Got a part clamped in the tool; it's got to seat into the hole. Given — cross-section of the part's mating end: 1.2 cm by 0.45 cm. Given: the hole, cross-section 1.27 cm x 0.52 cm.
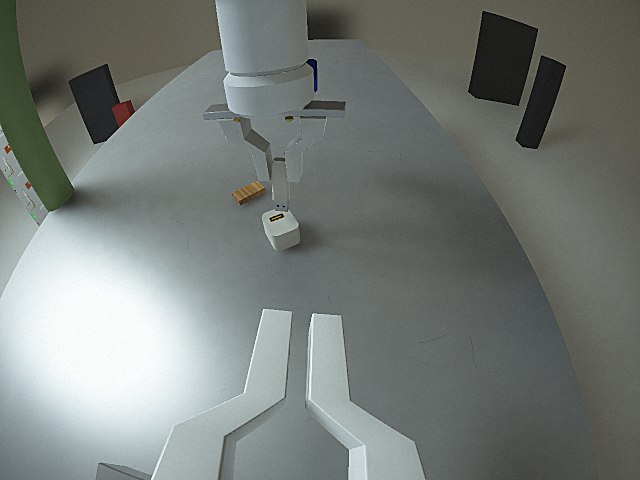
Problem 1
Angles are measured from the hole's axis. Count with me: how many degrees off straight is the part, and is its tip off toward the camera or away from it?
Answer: 3 degrees, toward the camera.
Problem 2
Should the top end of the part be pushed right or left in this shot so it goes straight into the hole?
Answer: Left.
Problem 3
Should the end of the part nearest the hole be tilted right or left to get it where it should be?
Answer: right
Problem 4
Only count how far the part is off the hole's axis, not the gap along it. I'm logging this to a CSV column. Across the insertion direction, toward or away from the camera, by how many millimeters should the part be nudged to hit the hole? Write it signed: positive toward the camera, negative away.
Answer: -2.3
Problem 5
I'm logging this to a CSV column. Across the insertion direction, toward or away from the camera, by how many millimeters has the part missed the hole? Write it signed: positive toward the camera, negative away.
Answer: 2.3
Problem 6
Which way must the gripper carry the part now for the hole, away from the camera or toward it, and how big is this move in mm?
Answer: Away from the camera, 2.3 mm.
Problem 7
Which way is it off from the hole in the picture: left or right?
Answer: Right
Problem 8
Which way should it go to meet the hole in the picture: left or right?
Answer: Left
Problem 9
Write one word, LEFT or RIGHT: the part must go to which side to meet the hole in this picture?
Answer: LEFT
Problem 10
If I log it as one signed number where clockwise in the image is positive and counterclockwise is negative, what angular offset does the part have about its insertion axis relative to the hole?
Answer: 35°
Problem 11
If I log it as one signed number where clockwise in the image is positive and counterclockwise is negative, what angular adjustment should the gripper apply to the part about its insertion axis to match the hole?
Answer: -35°
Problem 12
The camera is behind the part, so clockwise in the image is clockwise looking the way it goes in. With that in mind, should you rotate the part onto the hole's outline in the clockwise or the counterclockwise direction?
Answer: Rotate it in the counterclockwise direction.
